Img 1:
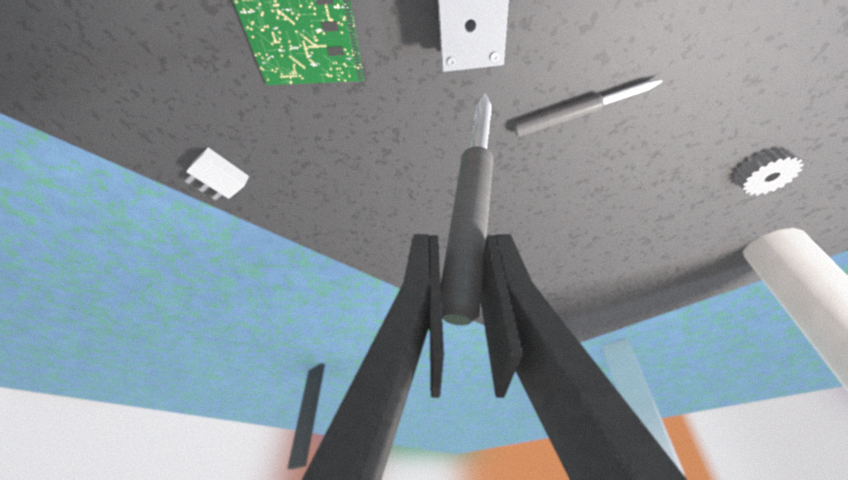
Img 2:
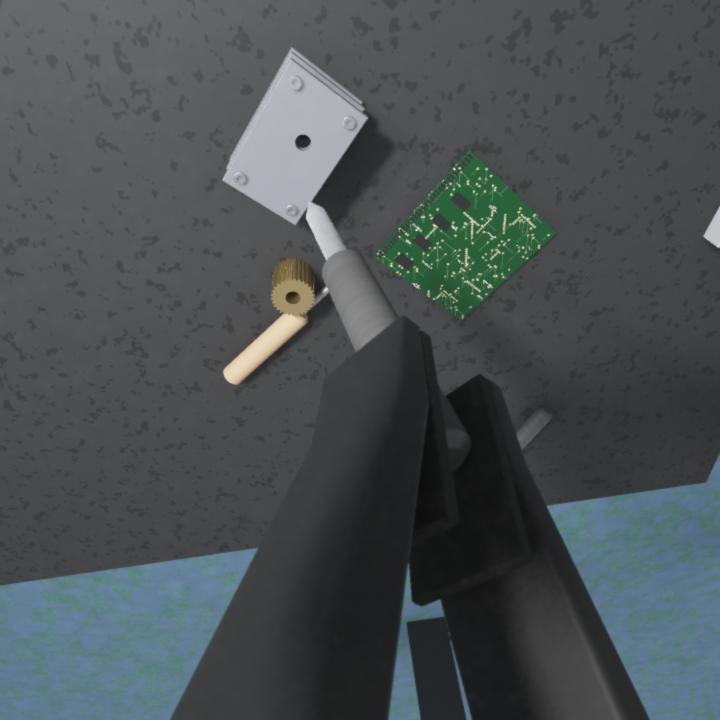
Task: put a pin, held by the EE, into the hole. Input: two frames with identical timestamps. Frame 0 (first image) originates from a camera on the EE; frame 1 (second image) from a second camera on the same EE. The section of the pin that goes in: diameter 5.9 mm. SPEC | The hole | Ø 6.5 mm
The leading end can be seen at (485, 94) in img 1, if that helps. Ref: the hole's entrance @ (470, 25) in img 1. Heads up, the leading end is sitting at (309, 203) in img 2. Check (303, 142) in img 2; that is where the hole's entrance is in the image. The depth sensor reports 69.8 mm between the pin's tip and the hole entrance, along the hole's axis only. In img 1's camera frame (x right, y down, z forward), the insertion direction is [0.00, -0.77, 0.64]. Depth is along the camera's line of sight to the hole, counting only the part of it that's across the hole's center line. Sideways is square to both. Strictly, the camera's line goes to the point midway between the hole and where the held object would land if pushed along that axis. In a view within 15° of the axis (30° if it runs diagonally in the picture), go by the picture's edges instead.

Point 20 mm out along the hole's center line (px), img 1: (474, 39)
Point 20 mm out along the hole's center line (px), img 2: (303, 158)
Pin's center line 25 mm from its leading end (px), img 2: (329, 242)
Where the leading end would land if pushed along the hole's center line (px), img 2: (308, 135)
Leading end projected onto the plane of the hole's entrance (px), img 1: (470, 33)

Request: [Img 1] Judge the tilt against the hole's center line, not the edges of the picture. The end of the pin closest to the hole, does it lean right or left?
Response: It leans right.

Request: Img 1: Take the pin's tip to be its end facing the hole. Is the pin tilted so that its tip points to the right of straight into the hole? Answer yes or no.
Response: yes

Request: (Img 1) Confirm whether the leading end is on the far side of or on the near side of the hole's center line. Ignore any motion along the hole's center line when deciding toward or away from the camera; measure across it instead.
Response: Far side

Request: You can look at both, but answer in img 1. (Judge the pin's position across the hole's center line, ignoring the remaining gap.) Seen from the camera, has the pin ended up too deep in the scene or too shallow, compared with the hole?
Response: Too deep

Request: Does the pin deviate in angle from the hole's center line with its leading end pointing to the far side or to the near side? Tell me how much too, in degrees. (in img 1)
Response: Near side, 2°

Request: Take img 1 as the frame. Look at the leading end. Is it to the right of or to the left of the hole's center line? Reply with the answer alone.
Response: Left

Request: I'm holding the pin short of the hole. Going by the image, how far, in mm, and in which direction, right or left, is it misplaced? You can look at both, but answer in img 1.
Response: 1.1 mm, left

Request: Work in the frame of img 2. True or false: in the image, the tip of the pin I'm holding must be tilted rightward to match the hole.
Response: True

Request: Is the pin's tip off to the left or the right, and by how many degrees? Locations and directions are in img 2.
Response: The left, 12°
